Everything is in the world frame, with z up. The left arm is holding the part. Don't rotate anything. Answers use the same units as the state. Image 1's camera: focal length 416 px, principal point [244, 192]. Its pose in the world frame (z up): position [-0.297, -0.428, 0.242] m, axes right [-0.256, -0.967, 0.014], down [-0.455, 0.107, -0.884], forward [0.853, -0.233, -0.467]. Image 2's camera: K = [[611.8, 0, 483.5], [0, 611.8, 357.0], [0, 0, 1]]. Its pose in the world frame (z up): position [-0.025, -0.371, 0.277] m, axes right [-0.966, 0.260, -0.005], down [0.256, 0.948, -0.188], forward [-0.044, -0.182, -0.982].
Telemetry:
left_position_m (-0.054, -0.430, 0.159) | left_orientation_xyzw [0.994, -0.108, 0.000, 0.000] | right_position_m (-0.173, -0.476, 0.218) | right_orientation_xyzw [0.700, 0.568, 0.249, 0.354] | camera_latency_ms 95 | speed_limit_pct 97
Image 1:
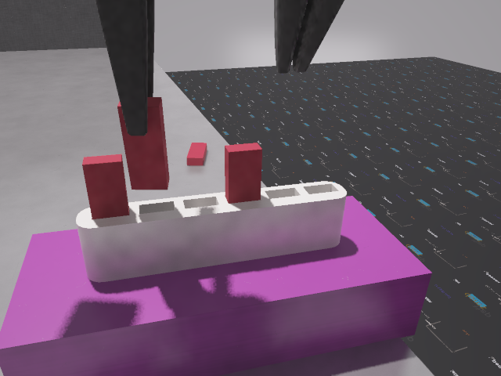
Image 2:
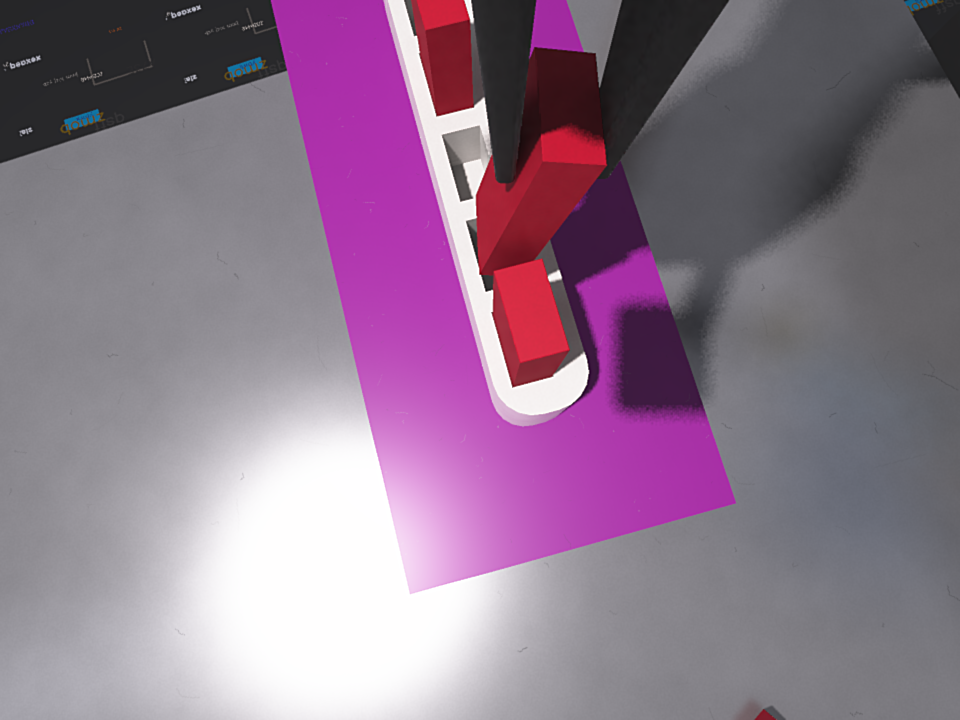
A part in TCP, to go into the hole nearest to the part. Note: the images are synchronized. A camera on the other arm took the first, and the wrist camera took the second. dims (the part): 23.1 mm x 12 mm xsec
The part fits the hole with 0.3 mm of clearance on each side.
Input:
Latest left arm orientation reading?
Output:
[0.994, -0.108, 0.000, 0.000]
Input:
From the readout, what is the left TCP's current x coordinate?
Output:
-0.054 m
